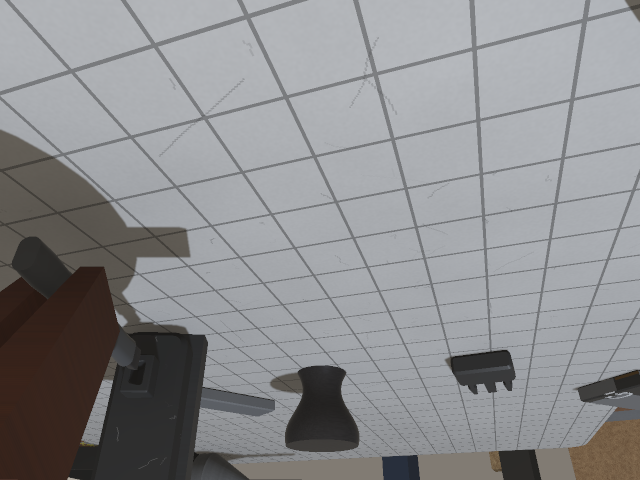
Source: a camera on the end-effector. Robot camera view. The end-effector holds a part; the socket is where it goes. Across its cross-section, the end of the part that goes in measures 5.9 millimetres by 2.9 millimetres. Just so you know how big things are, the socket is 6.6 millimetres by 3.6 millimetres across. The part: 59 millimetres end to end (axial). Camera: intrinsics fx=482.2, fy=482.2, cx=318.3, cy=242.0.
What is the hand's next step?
Swing the part's rear end 2 deg right, pivoting on its tip. Shift the part 1 mm right and 3 mm down in the image. Then slide it straight in.
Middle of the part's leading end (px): [134, 360]
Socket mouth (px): [136, 372]
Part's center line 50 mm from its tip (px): [51, 277]
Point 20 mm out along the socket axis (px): [113, 347]
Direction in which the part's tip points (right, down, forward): [0.00, 0.53, 0.85]
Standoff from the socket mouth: 1 mm
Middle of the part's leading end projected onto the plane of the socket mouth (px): [135, 361]
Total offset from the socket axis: 3 mm
